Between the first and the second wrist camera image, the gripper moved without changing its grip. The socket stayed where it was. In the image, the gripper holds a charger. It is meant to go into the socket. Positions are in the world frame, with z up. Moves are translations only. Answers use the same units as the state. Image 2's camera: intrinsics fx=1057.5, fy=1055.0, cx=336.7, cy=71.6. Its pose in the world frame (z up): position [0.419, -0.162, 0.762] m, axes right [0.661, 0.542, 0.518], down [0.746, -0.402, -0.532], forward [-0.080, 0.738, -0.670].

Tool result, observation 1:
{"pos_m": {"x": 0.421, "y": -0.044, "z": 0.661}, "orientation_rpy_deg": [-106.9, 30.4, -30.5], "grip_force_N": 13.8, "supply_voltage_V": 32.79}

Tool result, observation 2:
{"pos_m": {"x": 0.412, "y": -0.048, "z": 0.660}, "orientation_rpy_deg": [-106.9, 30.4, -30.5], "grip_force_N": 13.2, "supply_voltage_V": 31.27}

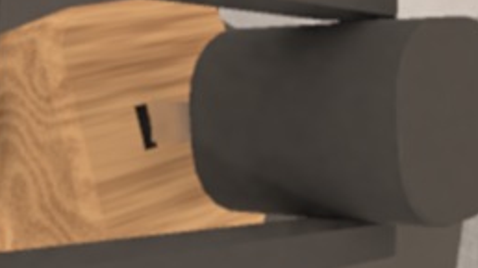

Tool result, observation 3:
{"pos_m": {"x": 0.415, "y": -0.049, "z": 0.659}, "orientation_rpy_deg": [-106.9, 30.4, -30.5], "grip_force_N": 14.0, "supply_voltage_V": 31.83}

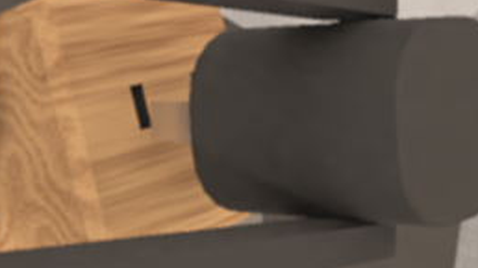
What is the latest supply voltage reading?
31.83 V
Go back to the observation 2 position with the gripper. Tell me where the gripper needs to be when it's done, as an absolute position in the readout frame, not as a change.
{"x": 0.412, "y": -0.048, "z": 0.660}
